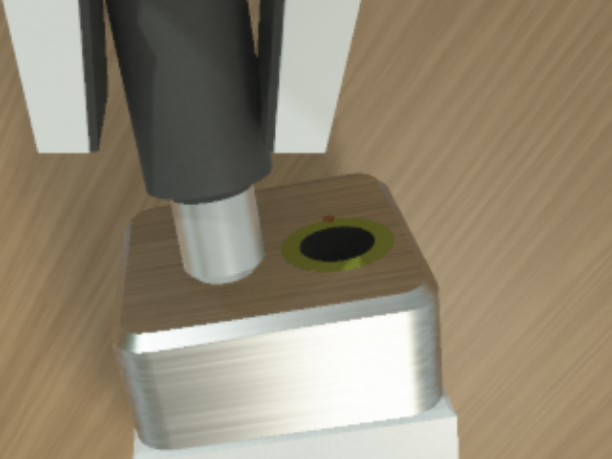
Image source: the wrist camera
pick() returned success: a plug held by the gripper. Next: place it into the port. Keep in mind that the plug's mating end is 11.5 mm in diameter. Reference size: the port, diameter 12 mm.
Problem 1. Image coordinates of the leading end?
(226, 271)

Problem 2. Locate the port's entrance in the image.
(336, 243)

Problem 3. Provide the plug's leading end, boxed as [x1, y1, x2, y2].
[198, 260, 254, 283]

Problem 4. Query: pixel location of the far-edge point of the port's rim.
(332, 227)

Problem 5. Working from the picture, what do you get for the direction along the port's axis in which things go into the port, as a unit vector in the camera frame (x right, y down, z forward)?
[0.18, 0.84, 0.51]

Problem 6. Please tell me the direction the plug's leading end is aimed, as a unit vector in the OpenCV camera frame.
[0.19, 0.89, 0.41]

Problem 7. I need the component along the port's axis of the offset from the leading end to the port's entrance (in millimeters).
7.1

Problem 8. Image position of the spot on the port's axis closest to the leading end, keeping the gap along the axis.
(332, 203)

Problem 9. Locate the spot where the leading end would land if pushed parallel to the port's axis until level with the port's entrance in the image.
(233, 313)

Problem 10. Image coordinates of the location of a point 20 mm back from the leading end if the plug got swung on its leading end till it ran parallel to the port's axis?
(201, 138)

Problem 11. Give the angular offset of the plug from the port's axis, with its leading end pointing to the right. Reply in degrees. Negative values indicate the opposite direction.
1

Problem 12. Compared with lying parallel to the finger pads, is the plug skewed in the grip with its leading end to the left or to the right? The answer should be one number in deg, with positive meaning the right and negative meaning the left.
11

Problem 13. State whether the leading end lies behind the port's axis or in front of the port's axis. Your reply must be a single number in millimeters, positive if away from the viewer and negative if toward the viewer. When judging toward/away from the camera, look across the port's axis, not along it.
-16.9

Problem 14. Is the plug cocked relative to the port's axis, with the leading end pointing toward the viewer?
yes

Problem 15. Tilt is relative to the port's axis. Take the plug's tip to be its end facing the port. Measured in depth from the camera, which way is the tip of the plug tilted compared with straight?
Toward the camera

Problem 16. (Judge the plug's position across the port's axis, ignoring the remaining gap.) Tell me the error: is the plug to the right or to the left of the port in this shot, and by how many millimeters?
To the left, 16.9 millimeters

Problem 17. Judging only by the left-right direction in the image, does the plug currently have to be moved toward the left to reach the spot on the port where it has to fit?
No
